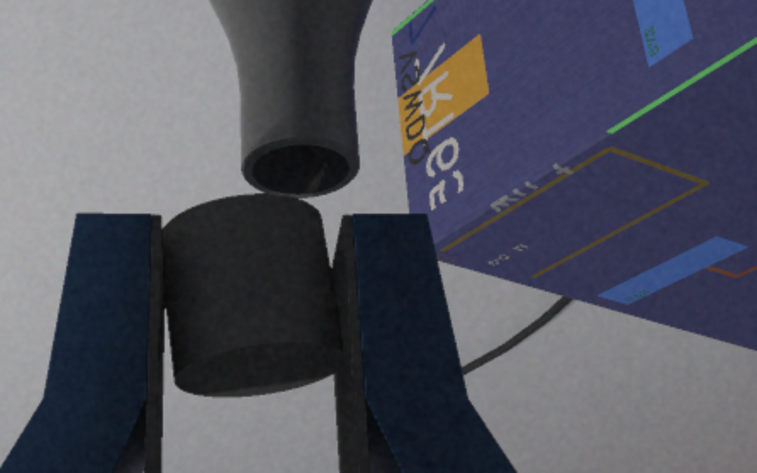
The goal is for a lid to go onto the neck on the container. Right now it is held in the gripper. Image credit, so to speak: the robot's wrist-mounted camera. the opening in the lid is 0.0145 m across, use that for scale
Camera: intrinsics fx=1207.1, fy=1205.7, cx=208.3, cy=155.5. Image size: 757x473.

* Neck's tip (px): (300, 170)
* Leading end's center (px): (239, 228)
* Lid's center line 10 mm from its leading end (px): (252, 315)
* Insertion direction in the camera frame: [0.00, -0.85, 0.52]
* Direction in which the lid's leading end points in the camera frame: [-0.12, -0.88, 0.45]
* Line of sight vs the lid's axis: 67°
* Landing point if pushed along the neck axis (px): (239, 166)
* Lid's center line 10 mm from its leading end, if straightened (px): (241, 313)
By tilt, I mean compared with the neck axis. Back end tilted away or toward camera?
away
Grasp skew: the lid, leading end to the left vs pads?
Yes
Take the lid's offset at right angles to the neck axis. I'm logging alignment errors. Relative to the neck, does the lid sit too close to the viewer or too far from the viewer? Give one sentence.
It sits too close to the viewer.
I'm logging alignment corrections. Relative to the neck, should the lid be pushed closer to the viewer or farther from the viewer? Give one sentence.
It should be pushed farther from the viewer.
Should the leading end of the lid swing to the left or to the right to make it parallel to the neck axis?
Right
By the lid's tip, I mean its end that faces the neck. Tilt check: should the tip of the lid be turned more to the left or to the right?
right
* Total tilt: 8°
